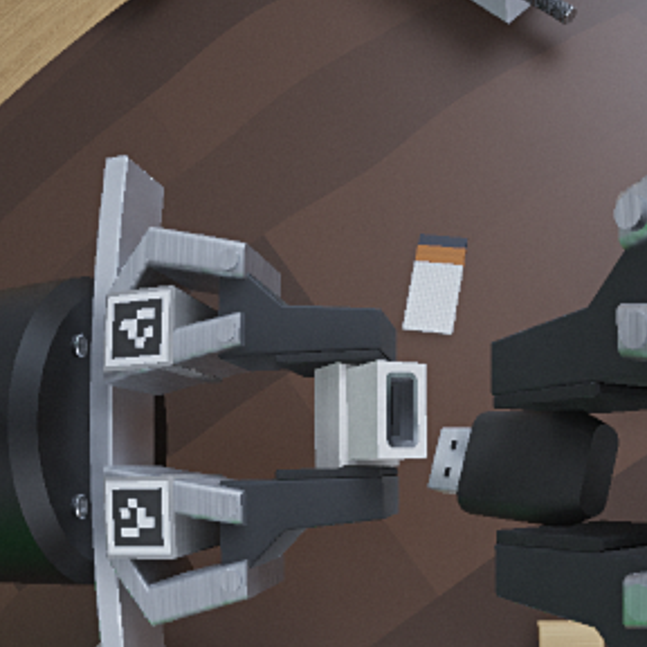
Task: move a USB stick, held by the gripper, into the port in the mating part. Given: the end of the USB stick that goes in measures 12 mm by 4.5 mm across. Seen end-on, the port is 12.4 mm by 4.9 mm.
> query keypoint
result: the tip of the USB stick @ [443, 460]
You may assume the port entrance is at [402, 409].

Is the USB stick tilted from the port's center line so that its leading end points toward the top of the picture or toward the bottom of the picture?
Up
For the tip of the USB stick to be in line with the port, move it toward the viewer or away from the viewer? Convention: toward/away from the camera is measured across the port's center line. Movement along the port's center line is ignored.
Toward
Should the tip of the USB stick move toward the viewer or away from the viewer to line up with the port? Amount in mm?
Toward, 7.5 mm
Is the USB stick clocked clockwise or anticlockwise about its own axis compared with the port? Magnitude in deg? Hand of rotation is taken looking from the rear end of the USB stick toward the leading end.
Clockwise, 16 degrees
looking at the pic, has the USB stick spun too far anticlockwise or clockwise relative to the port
clockwise
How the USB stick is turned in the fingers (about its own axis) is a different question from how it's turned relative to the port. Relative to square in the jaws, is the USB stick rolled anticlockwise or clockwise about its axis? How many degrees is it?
Clockwise, 16 degrees
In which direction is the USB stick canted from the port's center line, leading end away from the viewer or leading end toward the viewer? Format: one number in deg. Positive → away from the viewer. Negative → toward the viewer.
0
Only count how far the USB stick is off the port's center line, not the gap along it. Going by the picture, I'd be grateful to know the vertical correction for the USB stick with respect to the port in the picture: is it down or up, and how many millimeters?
Up, 10.5 mm
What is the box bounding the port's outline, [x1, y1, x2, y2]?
[390, 376, 413, 442]
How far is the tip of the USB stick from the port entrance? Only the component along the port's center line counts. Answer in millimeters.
1.0 mm
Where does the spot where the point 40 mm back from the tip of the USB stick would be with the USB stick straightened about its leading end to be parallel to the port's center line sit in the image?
[588, 454]
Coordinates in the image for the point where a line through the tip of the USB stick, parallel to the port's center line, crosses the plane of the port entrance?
[440, 460]
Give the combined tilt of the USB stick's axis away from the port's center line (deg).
3 degrees
